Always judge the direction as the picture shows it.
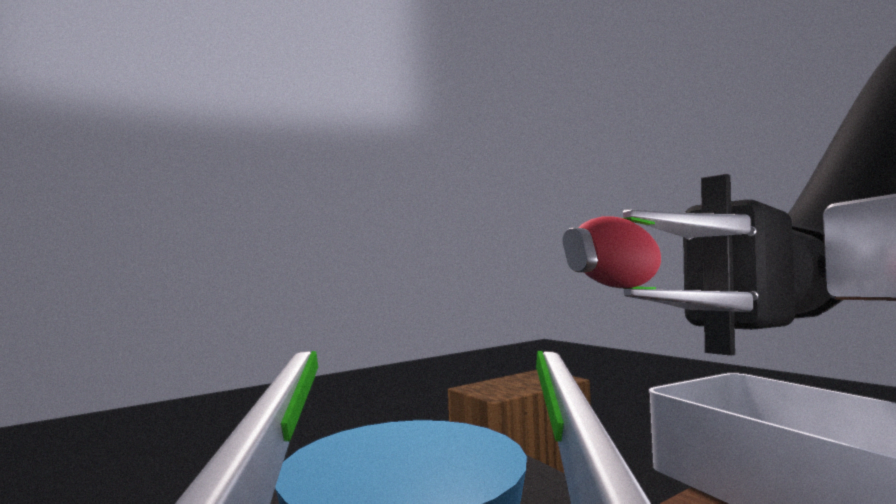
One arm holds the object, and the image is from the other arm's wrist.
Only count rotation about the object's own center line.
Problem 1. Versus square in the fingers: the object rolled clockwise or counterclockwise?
Counterclockwise
